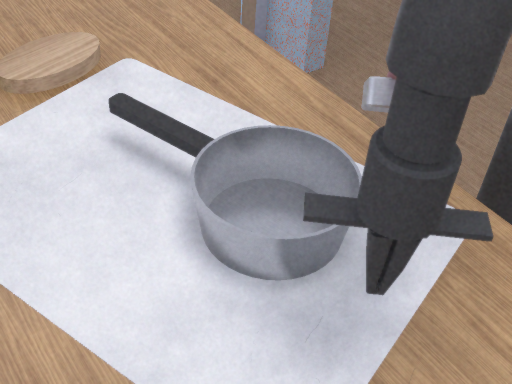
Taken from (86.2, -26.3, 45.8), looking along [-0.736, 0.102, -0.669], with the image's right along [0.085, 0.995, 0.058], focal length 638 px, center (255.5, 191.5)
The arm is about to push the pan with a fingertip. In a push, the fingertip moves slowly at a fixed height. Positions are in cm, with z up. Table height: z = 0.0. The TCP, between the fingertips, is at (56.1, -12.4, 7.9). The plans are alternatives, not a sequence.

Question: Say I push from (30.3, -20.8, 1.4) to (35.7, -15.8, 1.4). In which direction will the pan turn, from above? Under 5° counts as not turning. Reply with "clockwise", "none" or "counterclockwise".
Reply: clockwise

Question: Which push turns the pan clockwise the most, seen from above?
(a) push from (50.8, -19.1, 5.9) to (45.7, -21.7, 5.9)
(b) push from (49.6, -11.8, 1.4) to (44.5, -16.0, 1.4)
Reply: (a)

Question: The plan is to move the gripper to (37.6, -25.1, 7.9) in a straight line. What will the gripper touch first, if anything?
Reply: Nothing
